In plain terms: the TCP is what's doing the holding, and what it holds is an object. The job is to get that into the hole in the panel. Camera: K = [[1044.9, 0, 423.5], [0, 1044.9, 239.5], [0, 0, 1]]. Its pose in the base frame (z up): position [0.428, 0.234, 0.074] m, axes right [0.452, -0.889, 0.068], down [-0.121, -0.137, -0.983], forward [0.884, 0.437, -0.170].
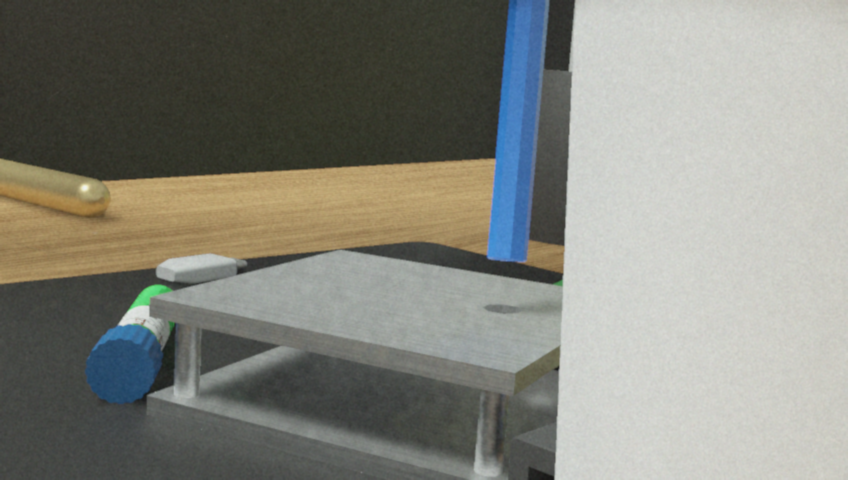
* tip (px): x=506, y=260
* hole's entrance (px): x=502, y=309
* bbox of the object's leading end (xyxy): [489, 259, 523, 262]
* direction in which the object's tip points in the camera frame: [-0.09, 1.00, -0.03]
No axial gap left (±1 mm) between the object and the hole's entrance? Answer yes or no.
no
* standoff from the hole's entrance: 10.5 mm
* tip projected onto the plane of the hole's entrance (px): x=502, y=310
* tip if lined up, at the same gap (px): x=506, y=259
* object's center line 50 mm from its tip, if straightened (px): x=527, y=10
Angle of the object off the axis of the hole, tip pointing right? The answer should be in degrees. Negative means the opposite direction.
0
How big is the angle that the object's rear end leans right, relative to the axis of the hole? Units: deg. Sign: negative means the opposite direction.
0
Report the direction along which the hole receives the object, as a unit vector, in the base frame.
[0.00, 0.00, -1.00]
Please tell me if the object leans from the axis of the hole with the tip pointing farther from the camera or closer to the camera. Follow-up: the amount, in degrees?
closer, 12 degrees
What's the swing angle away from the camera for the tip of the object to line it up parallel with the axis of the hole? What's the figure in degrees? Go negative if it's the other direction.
12
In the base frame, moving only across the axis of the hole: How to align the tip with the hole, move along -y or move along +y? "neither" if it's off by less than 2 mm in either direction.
neither
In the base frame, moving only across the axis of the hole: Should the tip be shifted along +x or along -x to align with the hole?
+x
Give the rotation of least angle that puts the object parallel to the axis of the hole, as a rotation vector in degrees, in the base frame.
[4, -11, 0]
